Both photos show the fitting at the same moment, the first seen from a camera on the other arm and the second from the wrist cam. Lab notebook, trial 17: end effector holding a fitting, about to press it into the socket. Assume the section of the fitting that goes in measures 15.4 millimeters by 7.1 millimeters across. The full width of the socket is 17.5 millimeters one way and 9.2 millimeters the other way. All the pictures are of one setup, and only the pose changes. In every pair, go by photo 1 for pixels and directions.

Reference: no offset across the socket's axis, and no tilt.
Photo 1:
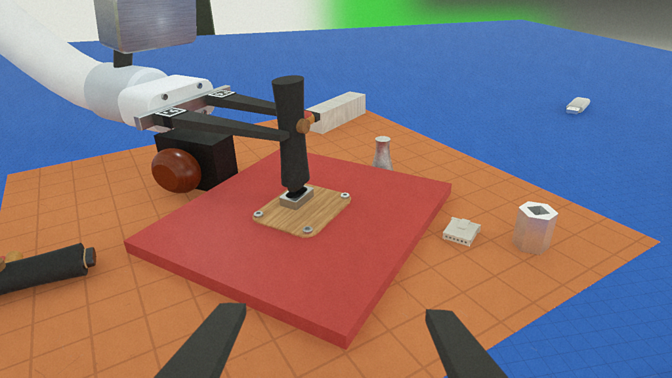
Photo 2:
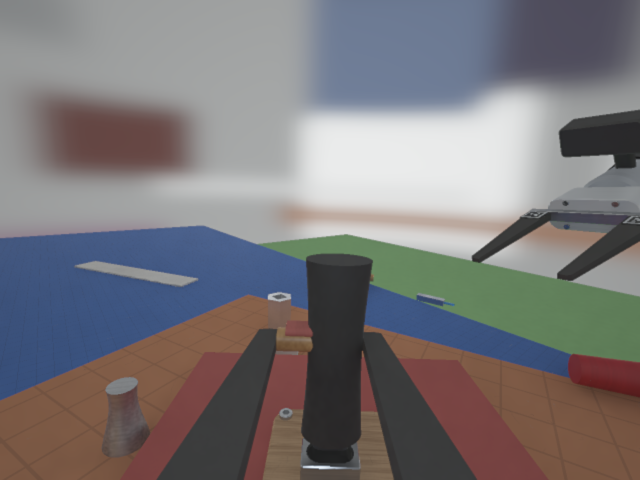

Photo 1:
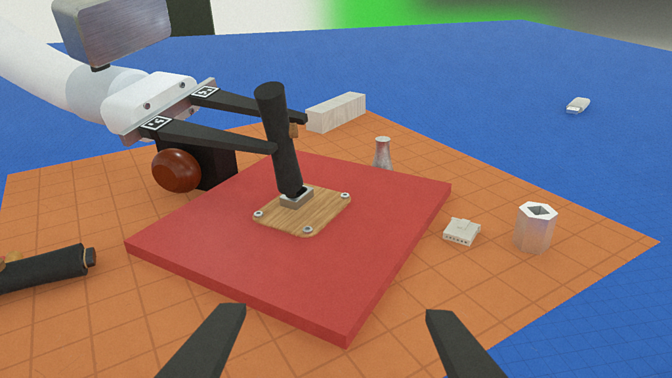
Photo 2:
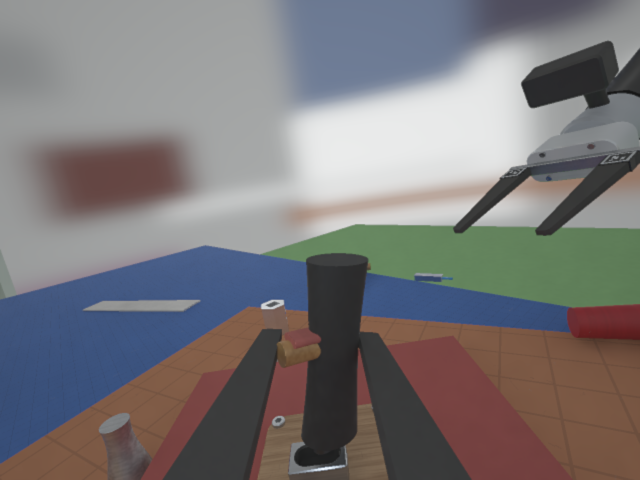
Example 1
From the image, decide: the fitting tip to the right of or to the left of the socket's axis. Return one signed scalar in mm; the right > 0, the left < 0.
-3
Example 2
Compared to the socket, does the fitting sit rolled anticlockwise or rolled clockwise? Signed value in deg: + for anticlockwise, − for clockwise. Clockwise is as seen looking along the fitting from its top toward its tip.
31
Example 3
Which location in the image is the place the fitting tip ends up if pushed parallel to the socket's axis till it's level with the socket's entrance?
[292, 195]
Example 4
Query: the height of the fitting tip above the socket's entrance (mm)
4 mm
